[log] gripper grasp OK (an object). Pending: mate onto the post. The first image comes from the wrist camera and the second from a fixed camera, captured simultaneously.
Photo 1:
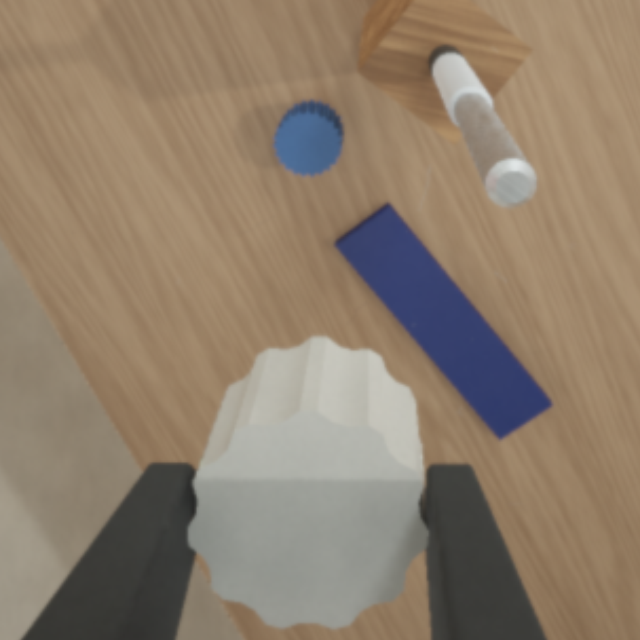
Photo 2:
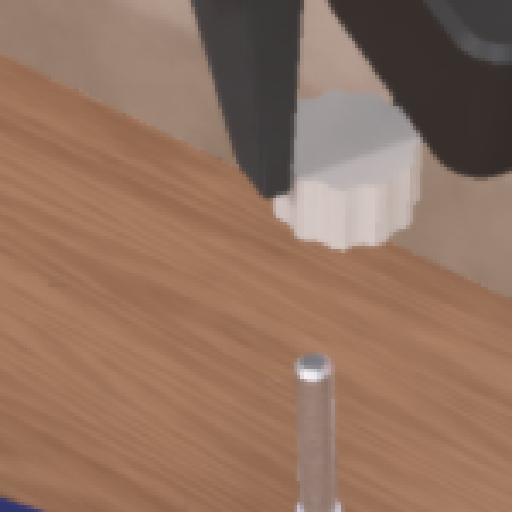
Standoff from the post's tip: 1 mm
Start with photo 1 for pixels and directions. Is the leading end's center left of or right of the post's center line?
Left
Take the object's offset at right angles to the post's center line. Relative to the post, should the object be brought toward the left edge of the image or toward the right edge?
It should be brought toward the right edge.
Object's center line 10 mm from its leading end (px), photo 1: (311, 499)
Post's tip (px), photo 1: (513, 186)
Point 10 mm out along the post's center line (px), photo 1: (534, 226)
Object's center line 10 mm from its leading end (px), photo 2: (346, 152)
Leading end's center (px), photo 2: (345, 198)
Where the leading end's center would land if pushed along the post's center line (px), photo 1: (319, 426)
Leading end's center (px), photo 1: (319, 432)
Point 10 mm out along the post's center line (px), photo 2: (311, 313)
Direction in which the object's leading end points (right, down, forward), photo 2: [-0.03, 0.73, 0.68]
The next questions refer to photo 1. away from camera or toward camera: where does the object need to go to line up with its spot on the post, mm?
toward camera, 28 mm
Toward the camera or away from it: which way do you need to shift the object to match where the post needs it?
Toward
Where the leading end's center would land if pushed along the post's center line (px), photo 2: (345, 202)
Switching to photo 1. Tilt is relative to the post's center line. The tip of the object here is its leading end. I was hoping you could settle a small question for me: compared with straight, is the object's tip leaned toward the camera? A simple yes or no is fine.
No
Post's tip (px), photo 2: (313, 362)
